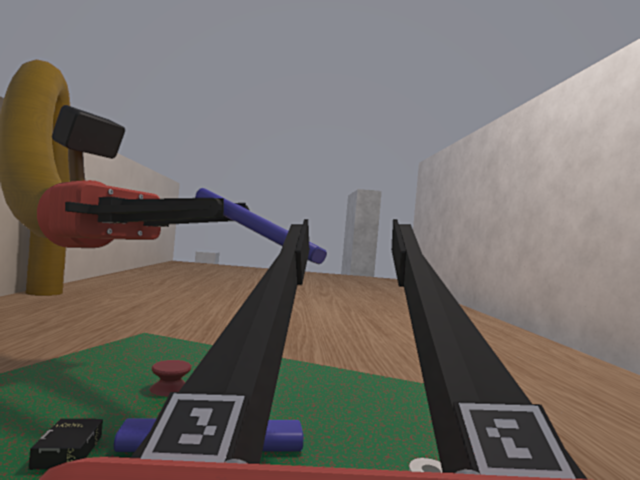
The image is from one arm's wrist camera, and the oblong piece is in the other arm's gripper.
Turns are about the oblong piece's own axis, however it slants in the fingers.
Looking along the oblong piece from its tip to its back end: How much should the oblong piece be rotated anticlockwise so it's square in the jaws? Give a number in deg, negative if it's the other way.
+9
